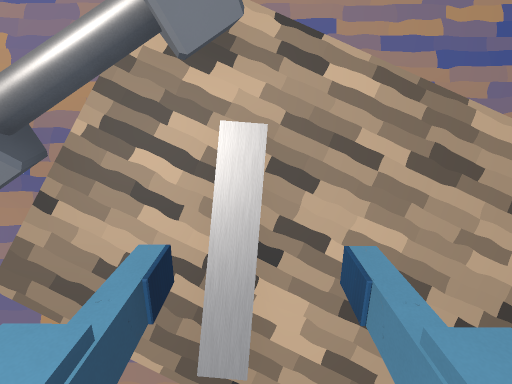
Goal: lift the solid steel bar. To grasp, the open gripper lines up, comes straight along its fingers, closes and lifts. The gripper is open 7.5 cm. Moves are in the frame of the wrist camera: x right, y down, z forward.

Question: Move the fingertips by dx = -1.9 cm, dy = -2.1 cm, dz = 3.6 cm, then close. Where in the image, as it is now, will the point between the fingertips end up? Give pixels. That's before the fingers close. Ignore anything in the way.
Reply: (223, 210)

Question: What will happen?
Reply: It's held firmly, and lifts cleanly.

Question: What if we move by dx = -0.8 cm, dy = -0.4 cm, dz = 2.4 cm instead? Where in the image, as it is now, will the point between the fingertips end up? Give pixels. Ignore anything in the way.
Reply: (242, 243)

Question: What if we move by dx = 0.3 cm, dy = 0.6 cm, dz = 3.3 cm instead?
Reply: (262, 259)
